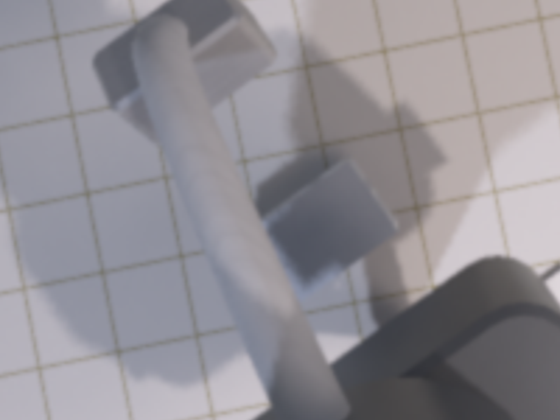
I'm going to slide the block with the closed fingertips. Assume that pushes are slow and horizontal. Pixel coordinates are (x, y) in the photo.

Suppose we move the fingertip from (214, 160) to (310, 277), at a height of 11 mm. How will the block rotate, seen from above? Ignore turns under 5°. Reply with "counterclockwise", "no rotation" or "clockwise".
counterclockwise
